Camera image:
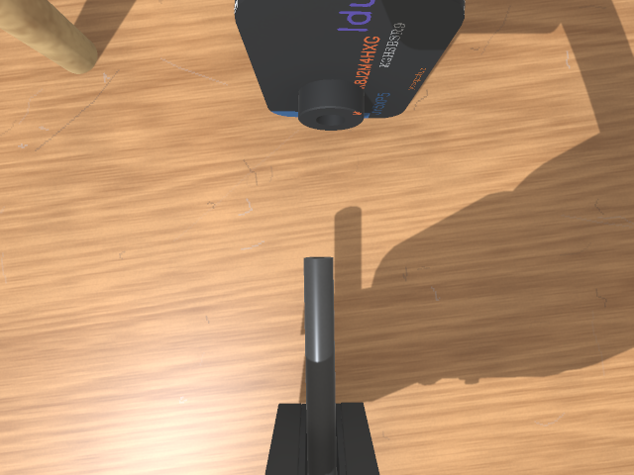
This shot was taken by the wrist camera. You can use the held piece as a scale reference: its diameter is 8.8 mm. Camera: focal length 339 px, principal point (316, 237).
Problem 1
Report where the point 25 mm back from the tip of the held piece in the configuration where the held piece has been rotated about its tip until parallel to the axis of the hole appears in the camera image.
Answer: (316, 342)
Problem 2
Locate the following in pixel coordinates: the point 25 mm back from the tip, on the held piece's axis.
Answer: (319, 341)
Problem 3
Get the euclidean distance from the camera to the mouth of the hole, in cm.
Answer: 10.9 cm
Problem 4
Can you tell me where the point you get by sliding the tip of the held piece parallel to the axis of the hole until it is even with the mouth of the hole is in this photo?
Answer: (320, 118)
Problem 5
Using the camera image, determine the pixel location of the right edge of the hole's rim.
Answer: (345, 120)
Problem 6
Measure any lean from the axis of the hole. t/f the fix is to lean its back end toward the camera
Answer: true
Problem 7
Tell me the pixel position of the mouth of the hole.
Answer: (330, 120)
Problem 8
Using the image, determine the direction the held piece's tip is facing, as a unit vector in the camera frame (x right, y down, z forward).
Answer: [-0.02, -1.00, -0.03]
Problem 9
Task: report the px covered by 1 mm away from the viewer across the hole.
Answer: 1.2
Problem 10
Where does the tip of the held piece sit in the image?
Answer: (318, 257)
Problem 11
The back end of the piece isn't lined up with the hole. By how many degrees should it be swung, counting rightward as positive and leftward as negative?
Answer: -2.0°
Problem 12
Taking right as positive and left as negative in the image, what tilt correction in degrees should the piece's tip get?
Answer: 2.0°
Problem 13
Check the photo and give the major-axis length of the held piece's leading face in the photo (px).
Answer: 30
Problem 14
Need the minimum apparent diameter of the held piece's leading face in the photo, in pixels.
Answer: 3
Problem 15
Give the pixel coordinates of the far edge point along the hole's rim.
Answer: (330, 125)
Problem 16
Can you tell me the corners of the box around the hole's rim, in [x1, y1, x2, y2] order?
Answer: [315, 114, 345, 125]
